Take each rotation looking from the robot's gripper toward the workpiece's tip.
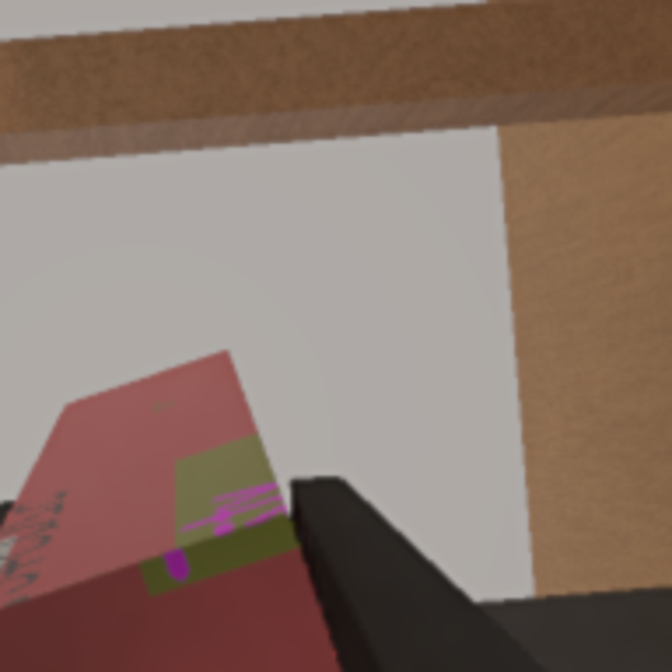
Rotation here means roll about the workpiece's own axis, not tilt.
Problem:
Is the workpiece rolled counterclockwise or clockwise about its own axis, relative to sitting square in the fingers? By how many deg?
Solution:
Counterclockwise, 14 degrees
